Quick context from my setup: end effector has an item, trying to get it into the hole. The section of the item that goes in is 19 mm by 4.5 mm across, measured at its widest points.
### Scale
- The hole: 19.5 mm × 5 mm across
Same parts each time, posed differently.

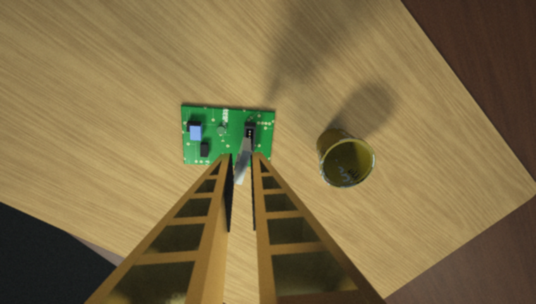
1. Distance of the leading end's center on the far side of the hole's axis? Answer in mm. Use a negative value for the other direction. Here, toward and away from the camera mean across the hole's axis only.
-2
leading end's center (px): (242, 152)
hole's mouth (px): (249, 142)
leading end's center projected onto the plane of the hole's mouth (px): (243, 139)
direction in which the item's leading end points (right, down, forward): [-0.08, -0.44, 0.89]

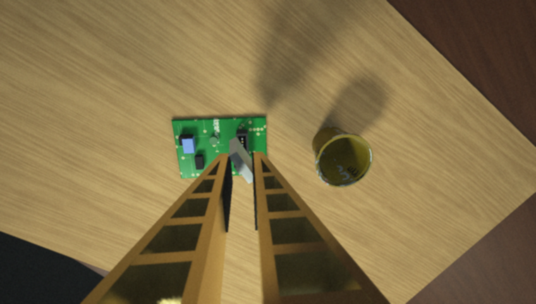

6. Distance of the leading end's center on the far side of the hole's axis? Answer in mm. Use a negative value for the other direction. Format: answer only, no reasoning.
-6
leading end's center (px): (241, 150)
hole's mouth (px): (242, 149)
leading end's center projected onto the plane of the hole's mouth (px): (242, 141)
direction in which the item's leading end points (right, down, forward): [-0.14, -0.49, 0.86]

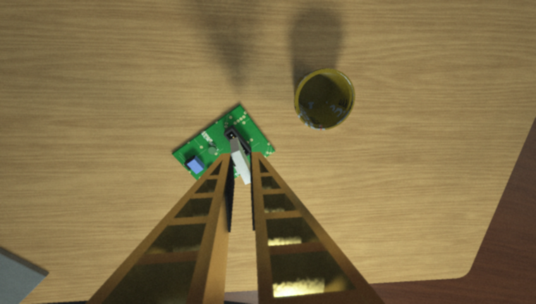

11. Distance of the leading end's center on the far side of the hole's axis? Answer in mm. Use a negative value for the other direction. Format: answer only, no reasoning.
-5
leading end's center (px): (239, 151)
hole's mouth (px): (237, 143)
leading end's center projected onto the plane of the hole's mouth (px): (240, 137)
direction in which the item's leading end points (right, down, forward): [-0.18, -0.45, 0.87]

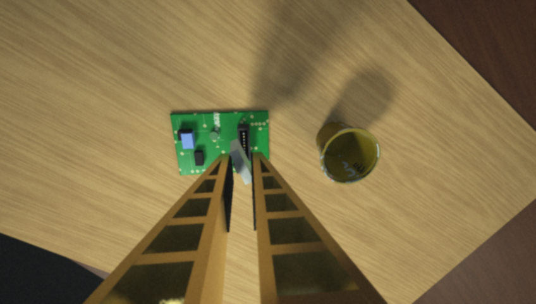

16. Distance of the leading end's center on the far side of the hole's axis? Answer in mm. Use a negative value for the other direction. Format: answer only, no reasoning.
1
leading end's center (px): (241, 153)
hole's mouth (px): (244, 145)
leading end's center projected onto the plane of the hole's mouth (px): (241, 147)
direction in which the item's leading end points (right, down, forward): [-0.13, -0.38, 0.92]

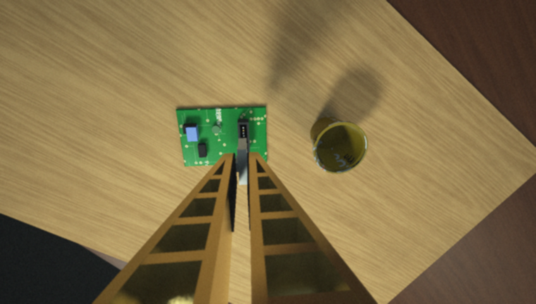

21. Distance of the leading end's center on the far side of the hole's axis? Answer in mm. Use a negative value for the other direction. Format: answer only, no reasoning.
0
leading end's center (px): (243, 153)
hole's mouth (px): (243, 138)
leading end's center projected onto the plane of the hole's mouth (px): (243, 138)
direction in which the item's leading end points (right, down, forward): [-0.09, -0.39, 0.92]

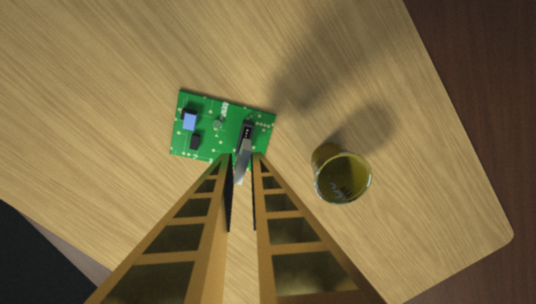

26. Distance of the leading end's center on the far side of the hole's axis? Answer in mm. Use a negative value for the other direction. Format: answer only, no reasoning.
4
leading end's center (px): (242, 153)
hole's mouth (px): (244, 141)
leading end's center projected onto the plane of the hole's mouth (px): (242, 146)
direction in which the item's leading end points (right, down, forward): [-0.09, -0.39, 0.92]

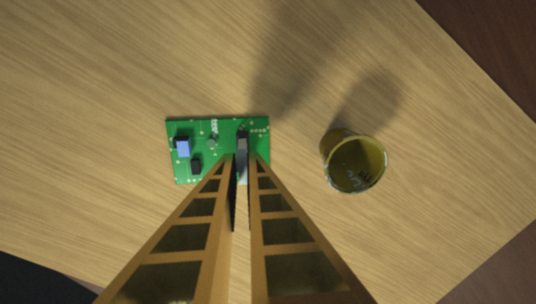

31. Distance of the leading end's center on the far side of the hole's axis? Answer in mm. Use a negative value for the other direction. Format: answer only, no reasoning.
0
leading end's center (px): (243, 153)
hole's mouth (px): (243, 153)
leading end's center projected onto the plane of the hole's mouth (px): (243, 153)
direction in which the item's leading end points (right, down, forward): [-0.09, -0.38, 0.92]
